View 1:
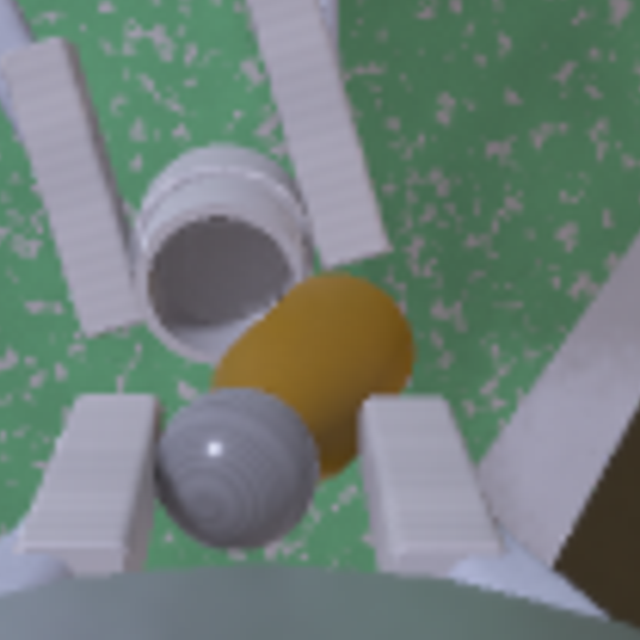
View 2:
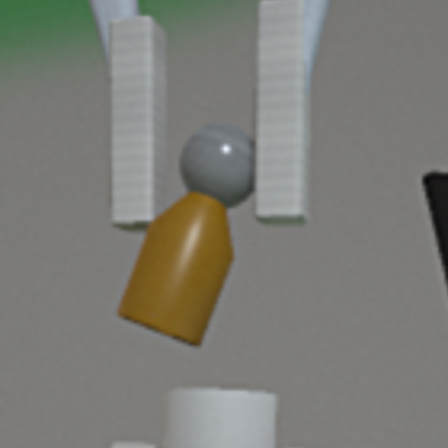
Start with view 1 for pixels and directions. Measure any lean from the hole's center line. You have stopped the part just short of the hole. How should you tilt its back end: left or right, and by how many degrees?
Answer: Right, 20°
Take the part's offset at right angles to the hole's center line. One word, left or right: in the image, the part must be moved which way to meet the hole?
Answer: left
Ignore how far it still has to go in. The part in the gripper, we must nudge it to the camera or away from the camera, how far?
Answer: To the camera, 3.3 mm.
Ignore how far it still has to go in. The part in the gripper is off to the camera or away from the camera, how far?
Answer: Away from the camera, 3.3 mm.
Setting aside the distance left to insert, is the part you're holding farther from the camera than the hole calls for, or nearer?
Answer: Farther
